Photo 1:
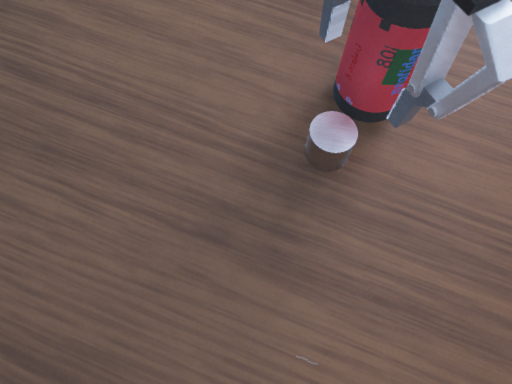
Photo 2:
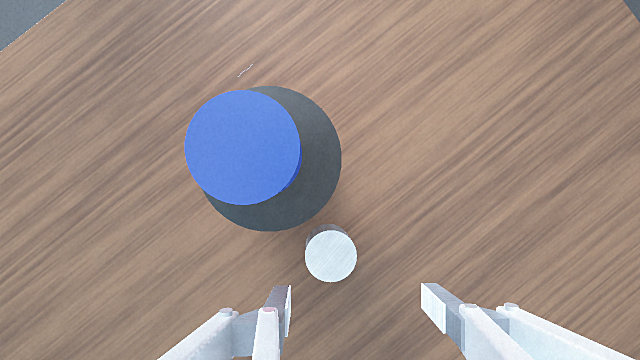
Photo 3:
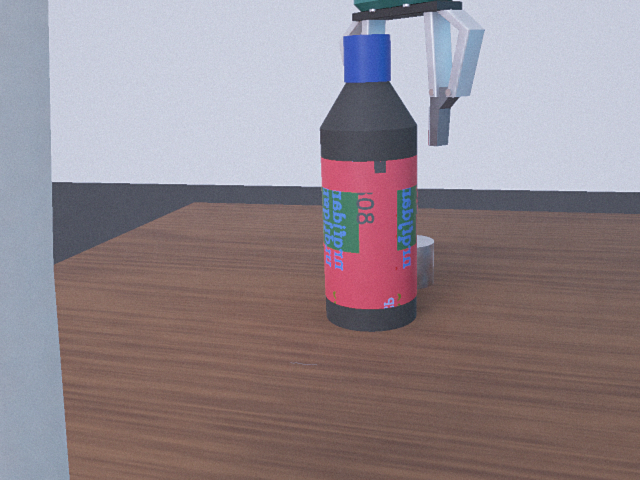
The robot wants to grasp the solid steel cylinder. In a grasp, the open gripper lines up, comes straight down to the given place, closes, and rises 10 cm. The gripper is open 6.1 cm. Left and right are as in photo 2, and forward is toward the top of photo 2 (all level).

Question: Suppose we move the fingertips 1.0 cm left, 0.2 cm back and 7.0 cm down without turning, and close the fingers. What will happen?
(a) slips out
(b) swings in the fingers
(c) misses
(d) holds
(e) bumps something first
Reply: c
